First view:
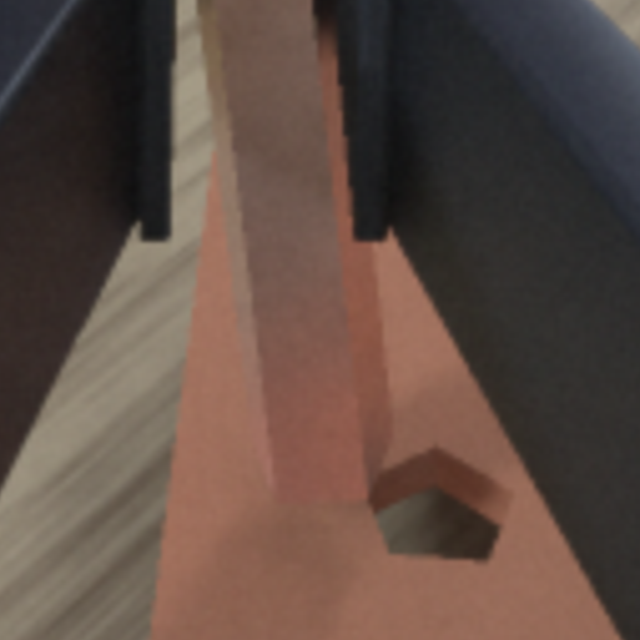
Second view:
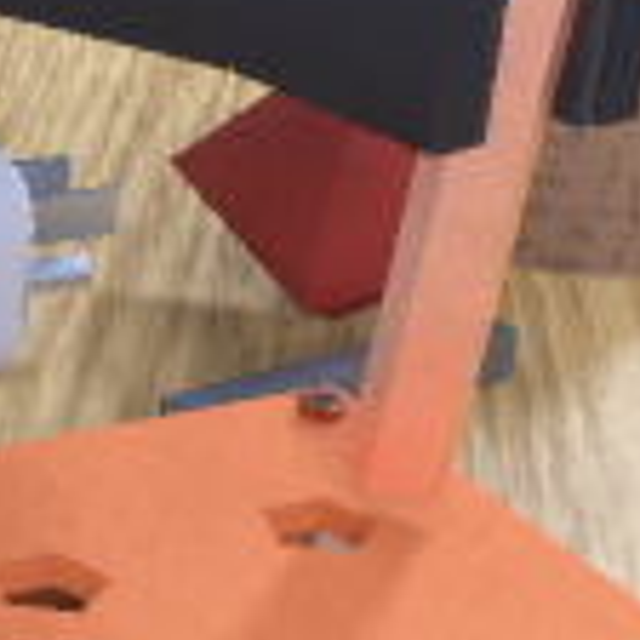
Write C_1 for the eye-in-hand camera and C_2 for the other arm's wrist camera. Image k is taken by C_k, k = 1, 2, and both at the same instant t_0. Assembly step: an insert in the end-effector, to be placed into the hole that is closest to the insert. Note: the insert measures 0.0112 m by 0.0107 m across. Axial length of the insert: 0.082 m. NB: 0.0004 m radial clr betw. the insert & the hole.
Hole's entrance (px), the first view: (437, 506)
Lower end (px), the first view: (322, 455)
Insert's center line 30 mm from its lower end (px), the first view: (283, 118)
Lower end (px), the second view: (397, 477)
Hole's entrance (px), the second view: (319, 525)
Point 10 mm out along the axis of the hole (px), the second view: (330, 438)
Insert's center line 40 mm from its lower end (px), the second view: (493, 102)
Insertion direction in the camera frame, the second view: [-0.05, 0.87, 0.49]
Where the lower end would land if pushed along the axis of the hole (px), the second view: (392, 510)
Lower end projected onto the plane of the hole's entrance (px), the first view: (321, 496)

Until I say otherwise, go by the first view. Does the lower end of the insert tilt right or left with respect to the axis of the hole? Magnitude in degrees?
Right, 6.9 degrees

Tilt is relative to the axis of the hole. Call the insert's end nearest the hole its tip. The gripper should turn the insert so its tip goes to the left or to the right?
So the tip goes to the left.
